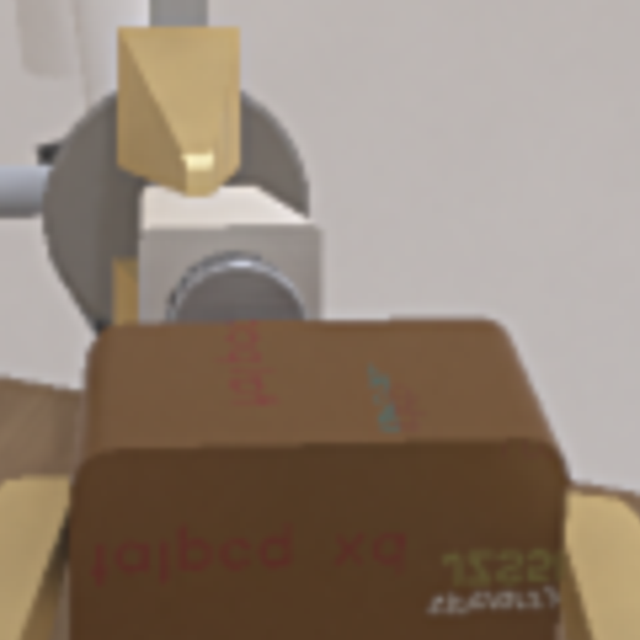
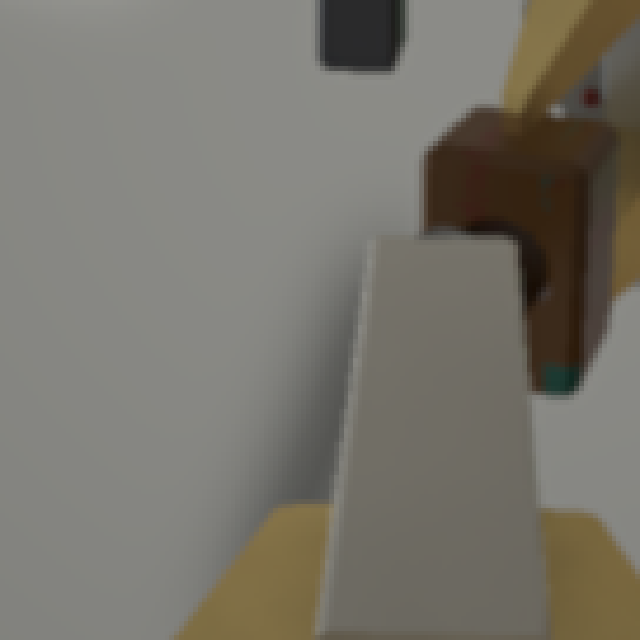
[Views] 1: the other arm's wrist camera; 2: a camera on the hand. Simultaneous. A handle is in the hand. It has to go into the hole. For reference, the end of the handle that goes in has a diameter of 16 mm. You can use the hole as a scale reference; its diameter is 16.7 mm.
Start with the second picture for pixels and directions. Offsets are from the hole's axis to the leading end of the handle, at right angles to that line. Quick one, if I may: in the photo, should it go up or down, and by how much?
Down, 4 mm
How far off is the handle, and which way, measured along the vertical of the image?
4 mm toward the top
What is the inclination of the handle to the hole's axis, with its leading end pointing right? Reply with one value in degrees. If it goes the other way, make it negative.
-19
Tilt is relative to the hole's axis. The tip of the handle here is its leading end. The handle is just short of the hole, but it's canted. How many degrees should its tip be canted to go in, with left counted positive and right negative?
-19°
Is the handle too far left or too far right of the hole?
left
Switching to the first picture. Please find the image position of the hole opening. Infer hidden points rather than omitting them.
[281, 442]
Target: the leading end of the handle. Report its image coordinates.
[239, 334]
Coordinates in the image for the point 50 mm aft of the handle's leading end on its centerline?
[214, 278]
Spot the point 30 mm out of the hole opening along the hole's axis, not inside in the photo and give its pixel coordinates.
[264, 305]
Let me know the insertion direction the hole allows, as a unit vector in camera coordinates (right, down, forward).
[0.10, 0.23, -0.97]
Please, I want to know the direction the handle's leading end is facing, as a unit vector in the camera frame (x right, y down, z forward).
[0.14, -0.09, -0.99]
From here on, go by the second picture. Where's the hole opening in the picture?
[498, 267]
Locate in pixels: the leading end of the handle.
[442, 273]
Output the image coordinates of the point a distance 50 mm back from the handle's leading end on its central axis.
[438, 443]
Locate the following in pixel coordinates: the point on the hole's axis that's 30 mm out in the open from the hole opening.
[437, 350]
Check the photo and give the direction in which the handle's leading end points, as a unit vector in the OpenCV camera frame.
[0.00, -0.23, 0.97]
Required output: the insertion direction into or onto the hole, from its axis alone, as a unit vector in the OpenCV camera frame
[0.32, -0.24, 0.92]
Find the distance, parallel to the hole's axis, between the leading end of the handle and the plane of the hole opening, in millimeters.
13 mm
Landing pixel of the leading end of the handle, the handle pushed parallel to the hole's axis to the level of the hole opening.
[469, 241]
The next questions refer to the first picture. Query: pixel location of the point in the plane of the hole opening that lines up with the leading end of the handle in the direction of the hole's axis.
[244, 397]
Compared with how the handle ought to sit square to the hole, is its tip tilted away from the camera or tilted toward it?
Toward it
